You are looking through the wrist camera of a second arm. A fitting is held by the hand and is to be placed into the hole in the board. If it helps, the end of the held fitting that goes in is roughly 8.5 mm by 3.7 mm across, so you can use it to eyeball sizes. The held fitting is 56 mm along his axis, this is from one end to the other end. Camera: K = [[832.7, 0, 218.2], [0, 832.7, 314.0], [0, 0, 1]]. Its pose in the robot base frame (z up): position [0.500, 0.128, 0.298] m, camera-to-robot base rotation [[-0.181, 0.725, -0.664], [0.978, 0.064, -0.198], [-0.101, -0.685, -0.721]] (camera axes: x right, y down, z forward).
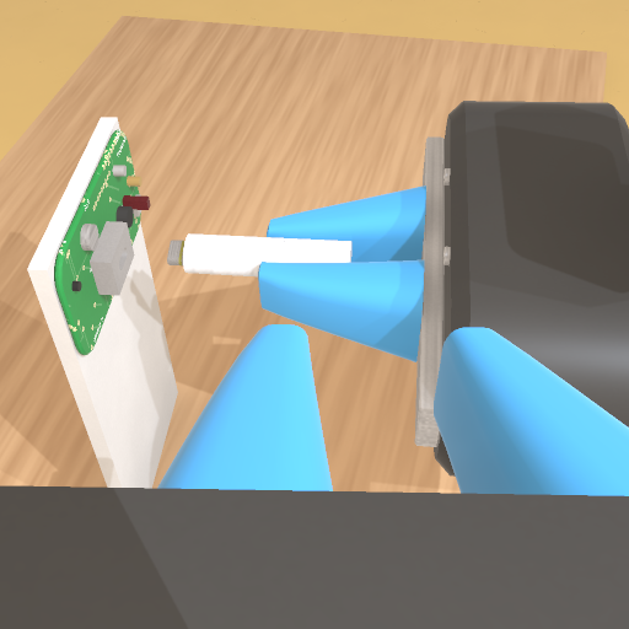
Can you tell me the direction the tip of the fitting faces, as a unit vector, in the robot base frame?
[0.00, -1.00, 0.00]

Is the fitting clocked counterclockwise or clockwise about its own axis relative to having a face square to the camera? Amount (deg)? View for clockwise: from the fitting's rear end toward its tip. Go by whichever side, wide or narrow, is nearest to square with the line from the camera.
30° clockwise

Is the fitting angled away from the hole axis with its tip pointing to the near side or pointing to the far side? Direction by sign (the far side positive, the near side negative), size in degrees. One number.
0

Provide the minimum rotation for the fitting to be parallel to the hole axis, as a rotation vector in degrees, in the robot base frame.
[0, 0, 0]

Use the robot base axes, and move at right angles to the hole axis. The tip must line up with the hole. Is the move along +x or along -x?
+x

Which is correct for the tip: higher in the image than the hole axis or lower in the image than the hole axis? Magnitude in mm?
2.8 mm higher

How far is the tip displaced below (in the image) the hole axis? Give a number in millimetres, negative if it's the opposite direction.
-2.8

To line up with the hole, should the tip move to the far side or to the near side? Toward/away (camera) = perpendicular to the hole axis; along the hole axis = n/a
near side

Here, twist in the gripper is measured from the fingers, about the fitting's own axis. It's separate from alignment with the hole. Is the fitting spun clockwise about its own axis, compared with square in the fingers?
no

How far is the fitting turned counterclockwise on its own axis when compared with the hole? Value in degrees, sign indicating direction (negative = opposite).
17
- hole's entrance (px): [123, 258]
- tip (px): [169, 252]
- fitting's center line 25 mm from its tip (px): [248, 256]
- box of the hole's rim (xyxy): [119, 247, 127, 270]
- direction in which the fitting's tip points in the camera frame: [-0.98, -0.06, 0.20]

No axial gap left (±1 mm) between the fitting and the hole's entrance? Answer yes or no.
no
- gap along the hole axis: 14.4 mm
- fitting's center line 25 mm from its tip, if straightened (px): [248, 256]
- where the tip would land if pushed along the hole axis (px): [126, 250]
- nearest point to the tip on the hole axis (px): [167, 261]
